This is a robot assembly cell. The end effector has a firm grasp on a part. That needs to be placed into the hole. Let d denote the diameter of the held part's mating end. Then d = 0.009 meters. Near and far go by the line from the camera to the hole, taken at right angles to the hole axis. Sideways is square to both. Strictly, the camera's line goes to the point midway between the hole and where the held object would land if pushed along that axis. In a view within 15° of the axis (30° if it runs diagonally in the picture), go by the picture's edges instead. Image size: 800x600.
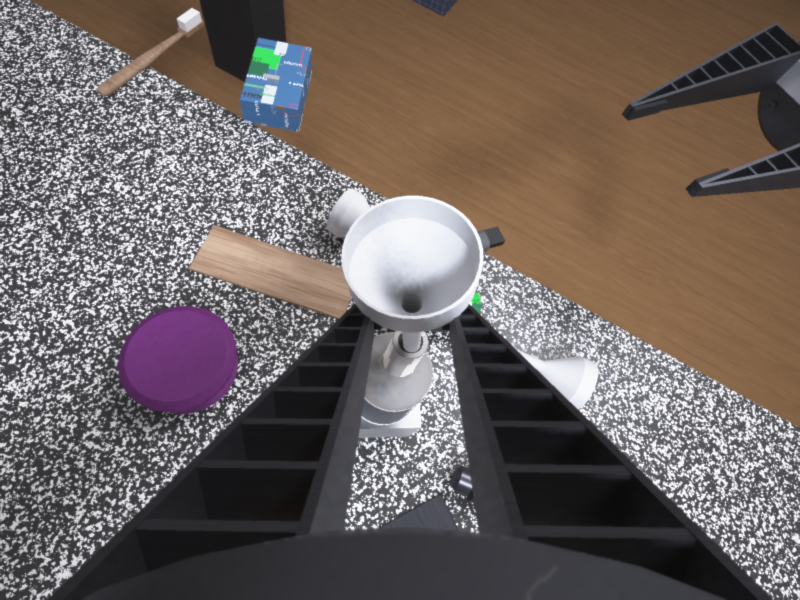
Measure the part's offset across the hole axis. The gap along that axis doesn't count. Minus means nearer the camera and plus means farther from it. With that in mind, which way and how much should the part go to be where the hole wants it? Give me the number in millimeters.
+1.5 mm

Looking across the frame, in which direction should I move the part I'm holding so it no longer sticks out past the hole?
To the left.

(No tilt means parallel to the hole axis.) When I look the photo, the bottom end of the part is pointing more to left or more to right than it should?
right

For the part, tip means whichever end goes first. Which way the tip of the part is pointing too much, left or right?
It points too much to the right.

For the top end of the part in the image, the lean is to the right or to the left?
left
